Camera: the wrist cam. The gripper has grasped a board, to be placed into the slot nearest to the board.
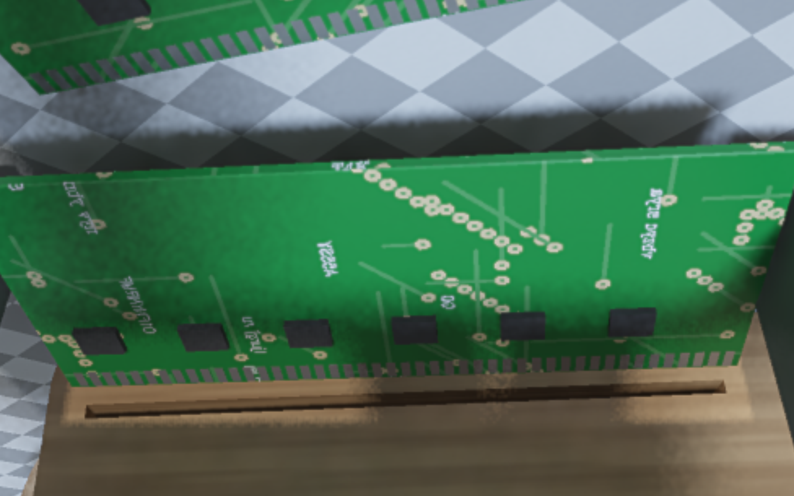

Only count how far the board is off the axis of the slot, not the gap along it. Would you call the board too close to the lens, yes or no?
No
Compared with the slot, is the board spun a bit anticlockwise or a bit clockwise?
clockwise
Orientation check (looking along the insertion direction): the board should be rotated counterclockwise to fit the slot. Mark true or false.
True
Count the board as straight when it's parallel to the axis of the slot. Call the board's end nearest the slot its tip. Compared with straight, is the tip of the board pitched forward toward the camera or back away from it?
The tip is pitched forward toward the camera.
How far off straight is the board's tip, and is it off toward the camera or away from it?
11°, toward the camera
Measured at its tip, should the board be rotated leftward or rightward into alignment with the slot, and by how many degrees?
Leftward, 4°
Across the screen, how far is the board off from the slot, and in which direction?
1 mm to the left
